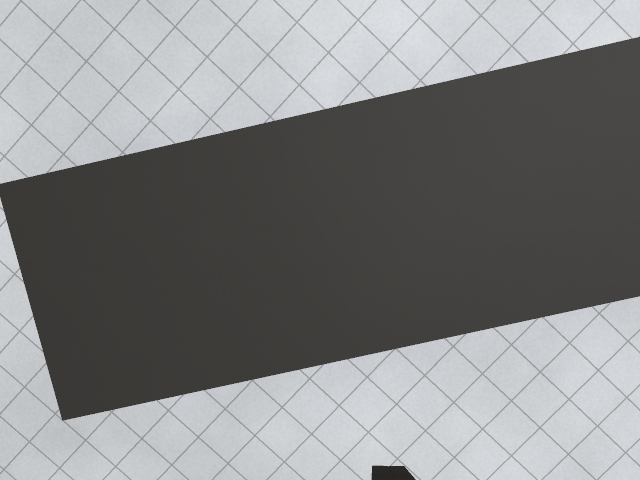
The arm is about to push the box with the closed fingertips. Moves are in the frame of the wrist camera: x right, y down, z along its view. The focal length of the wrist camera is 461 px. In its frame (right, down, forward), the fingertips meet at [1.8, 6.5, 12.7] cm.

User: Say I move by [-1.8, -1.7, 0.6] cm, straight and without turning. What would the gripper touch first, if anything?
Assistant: Nothing
